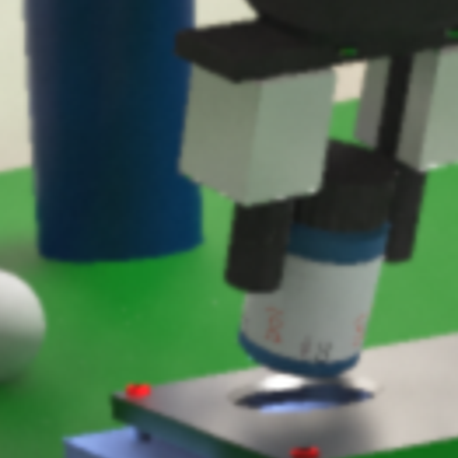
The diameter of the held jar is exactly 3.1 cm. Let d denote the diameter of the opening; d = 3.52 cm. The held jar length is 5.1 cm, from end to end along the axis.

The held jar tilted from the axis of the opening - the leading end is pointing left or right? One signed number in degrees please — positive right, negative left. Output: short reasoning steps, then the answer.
Leading end at (297, 354)
50 mm back along its center line: (336, 166)
If it were straight, that would be at (289, 152)
The difference has a component of 46.8 px right
At about 4.16 px/mm, that's 46.8 / 4.16 = 11.2 mm
Its rear end leans asin(11.2 / 50) = 13° that way, so its leading end points left
=> -13

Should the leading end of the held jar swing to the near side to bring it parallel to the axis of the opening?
Yes
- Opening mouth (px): (304, 392)
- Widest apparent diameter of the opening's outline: 140 px
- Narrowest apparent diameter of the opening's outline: 31 px
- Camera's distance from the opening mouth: 68.4 cm
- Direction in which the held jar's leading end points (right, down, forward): [-0.13, 0.81, 0.57]
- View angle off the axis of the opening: 77°
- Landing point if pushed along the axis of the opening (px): (298, 389)
